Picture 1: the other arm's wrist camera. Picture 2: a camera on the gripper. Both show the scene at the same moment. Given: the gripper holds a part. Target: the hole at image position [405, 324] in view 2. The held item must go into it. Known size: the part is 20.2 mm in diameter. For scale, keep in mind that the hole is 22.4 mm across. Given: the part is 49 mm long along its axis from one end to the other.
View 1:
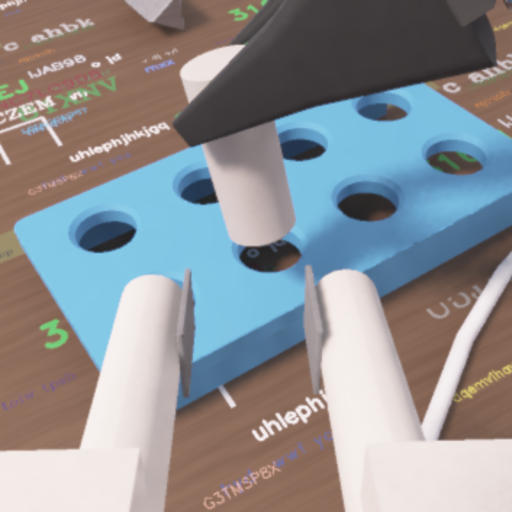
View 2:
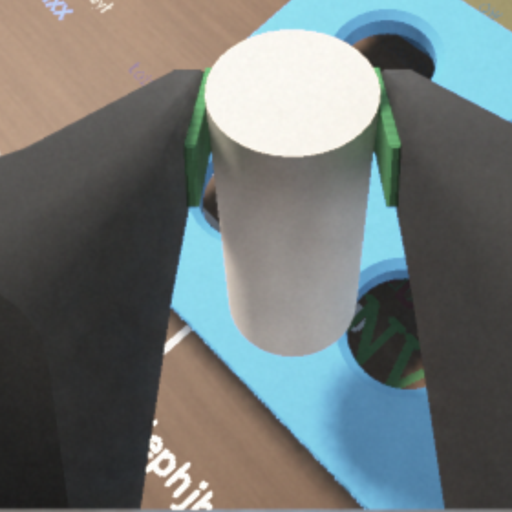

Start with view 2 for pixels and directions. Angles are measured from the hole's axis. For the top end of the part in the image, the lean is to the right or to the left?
right
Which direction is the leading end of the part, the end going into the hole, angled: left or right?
left
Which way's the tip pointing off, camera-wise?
Toward the camera.
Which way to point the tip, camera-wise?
Away from the camera.
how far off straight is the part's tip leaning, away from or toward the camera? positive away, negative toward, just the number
-11°
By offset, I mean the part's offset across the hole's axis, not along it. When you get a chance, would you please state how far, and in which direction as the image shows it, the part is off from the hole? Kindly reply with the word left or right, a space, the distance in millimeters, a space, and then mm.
left 18.3 mm
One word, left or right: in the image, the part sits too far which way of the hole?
left
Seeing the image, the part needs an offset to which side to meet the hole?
The right
